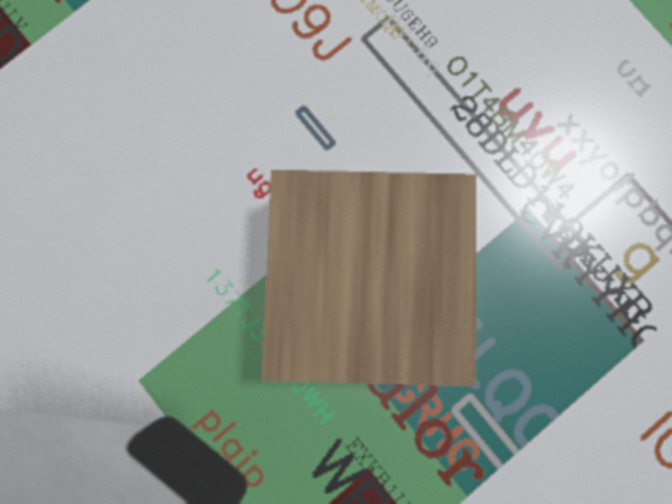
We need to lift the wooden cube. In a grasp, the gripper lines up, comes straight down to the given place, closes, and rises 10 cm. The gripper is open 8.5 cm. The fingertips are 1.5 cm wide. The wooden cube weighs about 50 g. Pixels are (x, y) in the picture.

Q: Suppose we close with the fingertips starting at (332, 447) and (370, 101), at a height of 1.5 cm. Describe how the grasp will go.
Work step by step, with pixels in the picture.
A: Way in: clear.
The fingers overlap it by 2.8 cm from their tips.
Width at the pads: 4.4 cm
Once gripped, the pads press on it head-on.
Weight: about 50 g
Center of mass: (372, 275), 0.5 cm horizontally from the middle of where it's gripped
The pads can hold that.
Answer: It's held firmly, and lifts cleanly.
